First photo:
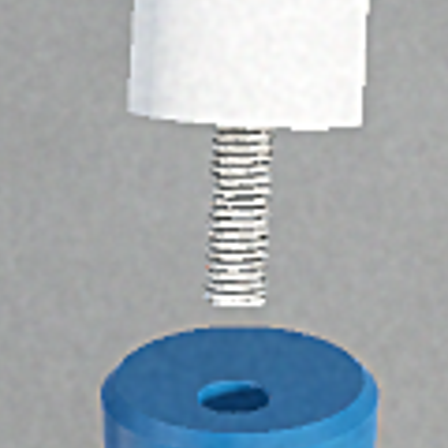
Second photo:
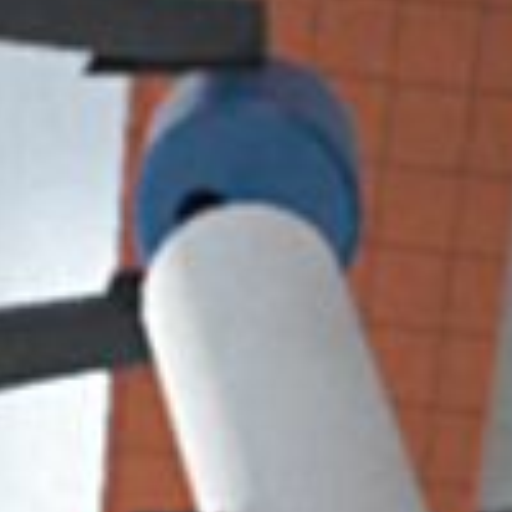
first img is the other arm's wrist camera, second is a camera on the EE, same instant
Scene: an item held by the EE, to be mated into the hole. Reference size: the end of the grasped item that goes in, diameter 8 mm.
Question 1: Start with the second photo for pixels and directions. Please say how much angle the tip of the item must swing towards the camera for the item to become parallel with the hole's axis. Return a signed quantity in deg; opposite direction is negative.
-1
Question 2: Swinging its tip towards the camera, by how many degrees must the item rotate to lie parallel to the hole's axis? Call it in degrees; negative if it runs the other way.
-1
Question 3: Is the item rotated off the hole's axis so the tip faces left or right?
left
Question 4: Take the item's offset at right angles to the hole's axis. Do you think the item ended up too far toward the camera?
Yes
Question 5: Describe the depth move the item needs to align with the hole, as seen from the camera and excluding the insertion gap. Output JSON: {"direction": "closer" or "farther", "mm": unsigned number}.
{"direction": "farther", "mm": 0.8}
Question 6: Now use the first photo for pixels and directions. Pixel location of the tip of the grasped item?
(234, 300)
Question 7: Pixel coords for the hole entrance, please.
(234, 396)
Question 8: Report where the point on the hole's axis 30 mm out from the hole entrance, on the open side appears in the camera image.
(234, 164)
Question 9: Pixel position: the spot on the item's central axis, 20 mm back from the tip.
(243, 136)
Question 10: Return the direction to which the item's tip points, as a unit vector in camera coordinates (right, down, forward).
[-0.05, 0.93, 0.35]
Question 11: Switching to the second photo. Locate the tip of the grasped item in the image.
(225, 239)
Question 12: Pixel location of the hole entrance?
(205, 216)
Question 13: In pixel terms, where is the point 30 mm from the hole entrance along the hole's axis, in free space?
(192, 282)
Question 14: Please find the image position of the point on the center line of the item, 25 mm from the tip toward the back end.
(246, 306)
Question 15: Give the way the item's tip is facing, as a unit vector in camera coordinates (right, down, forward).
[-0.17, -0.50, 0.85]
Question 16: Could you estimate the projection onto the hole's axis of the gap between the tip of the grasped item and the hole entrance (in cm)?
1.16
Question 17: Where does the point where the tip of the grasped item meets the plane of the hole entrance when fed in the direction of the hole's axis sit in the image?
(229, 215)
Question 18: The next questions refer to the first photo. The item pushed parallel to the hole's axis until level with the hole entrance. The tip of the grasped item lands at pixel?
(234, 383)
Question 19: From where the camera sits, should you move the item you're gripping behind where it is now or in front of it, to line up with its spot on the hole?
In front
